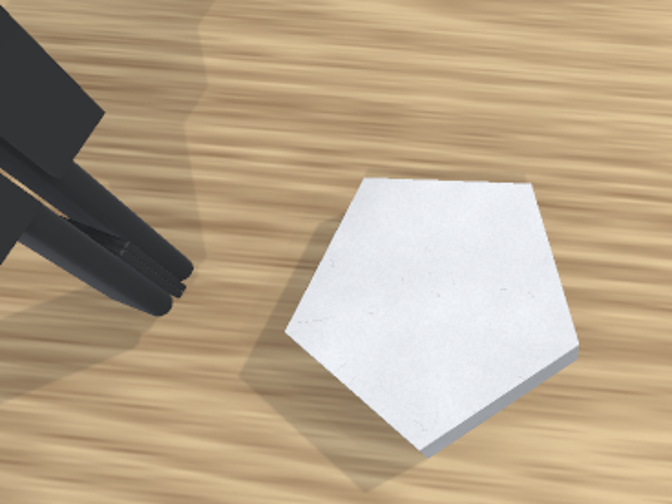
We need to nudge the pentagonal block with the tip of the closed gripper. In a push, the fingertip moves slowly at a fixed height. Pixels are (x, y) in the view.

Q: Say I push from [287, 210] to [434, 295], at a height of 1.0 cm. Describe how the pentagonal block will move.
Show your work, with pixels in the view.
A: In the view, it goes mostly right.
The center of mass is at [439, 301].
The push's line passes through the center of mass.
Pushing right, through the center of mass, slides it with almost no turn.
Answer: It slides along with almost no turn.
